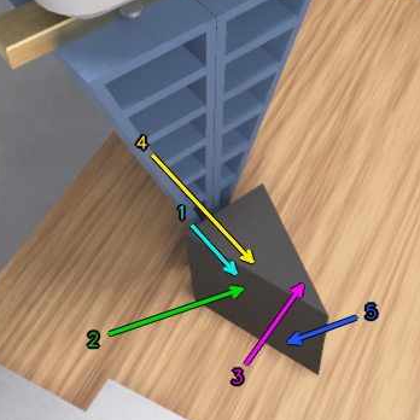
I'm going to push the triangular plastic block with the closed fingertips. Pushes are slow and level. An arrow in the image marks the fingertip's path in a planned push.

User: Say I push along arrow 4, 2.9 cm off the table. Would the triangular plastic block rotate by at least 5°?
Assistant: No.
